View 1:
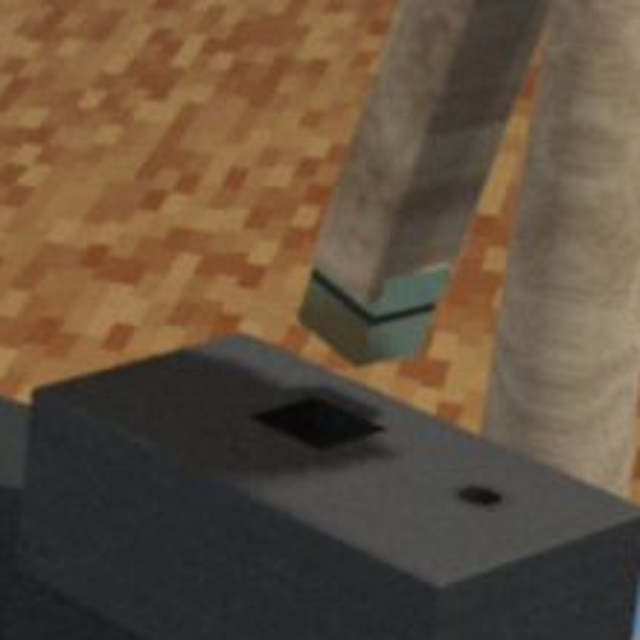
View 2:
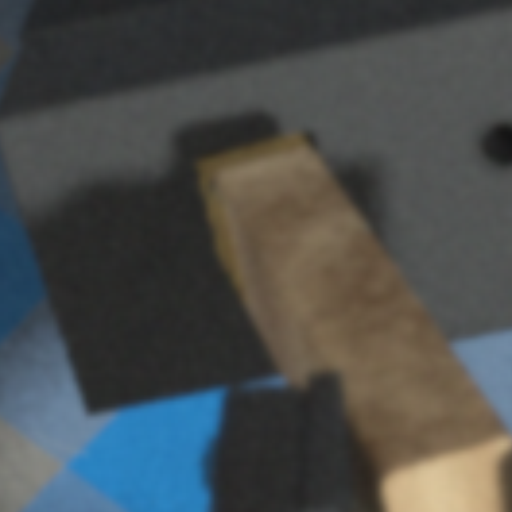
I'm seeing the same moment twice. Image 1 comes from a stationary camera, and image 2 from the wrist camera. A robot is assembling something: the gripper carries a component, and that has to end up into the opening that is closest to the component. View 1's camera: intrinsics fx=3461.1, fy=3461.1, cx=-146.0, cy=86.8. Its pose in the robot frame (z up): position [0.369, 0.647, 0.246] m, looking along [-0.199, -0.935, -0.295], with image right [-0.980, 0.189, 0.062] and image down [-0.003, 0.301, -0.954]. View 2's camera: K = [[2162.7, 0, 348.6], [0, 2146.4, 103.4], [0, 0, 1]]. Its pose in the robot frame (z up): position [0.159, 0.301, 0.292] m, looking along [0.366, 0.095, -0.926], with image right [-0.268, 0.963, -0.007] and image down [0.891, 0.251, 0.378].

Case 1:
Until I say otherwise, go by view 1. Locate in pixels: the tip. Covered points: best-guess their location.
(356, 336)
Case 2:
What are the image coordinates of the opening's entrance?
(317, 423)
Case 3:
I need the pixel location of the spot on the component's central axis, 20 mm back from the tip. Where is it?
(411, 182)
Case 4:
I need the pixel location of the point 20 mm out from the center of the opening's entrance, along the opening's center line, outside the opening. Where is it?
(336, 250)
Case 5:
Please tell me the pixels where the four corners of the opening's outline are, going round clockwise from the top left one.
(245, 416), (315, 396), (390, 429), (320, 451)
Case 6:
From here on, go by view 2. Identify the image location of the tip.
(259, 193)
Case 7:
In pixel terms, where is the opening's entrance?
(271, 194)
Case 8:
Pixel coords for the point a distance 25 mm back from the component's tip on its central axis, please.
(323, 300)
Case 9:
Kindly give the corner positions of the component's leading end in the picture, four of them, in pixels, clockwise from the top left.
(199, 161), (296, 133), (317, 223), (221, 251)
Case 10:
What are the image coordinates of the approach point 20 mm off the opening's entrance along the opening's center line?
(262, 288)
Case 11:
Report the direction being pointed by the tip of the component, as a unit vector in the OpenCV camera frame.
[-0.25, -0.31, 0.92]
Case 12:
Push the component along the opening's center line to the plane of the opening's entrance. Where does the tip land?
(263, 152)
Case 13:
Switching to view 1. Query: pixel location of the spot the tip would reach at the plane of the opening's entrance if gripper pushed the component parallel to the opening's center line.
(347, 415)
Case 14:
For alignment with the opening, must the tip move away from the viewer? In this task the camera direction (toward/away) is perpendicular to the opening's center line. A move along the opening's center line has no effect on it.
No
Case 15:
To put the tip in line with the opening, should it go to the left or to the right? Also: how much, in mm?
3.1 mm left
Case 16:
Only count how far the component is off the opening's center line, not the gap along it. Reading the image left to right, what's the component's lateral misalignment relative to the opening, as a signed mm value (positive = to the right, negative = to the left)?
+3.1 mm
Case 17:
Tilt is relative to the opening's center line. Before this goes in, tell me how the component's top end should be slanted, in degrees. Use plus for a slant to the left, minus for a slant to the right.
+11°
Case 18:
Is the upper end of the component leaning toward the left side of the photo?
No
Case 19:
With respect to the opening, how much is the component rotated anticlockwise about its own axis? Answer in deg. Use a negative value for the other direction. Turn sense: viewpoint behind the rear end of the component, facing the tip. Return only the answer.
-2
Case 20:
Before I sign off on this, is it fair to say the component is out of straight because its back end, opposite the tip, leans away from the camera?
No
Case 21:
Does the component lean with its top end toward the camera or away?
toward
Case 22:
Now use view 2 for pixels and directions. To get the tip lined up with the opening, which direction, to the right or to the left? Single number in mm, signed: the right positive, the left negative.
1.2
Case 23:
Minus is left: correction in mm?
1.2 mm
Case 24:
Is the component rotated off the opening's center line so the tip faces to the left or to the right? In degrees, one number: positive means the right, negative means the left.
-14
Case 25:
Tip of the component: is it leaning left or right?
Left.
